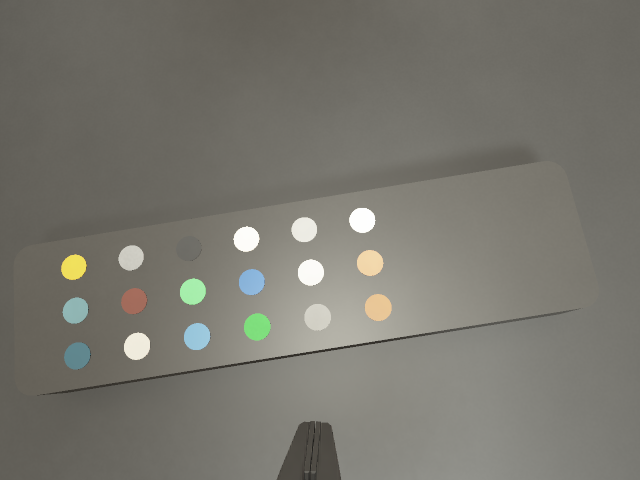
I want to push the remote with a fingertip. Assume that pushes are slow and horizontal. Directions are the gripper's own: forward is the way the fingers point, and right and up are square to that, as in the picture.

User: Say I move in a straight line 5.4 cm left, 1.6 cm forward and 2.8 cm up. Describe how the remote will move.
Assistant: It slides, and turns clockwise by about 15° (seen from above).
